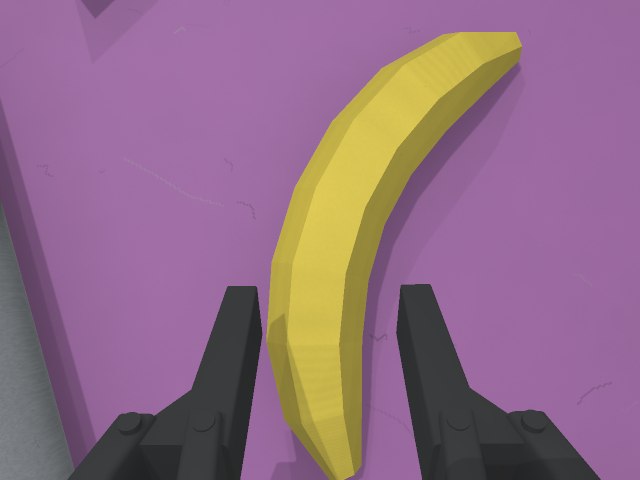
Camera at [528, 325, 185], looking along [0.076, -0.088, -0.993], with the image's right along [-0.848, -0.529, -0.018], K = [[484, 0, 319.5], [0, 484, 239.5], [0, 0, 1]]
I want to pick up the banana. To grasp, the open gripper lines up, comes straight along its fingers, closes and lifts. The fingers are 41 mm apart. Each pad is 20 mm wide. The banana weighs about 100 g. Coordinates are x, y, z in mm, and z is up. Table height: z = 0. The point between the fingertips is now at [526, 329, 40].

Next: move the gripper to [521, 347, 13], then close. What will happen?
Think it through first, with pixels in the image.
Open fingertips: [255, 361] and [374, 360]
Their height above the table: 13 mm
Way in: clear.
The fingers overlap it by 20 mm from their tips.
Width at the pads: 31 mm
Once gripped, the pads press on it about 10° from head-on.
Weight: about 100 g
Center of mass: [362, 216]
The pads can hold that.
Answer: It's held firmly, and lifts cleanly.
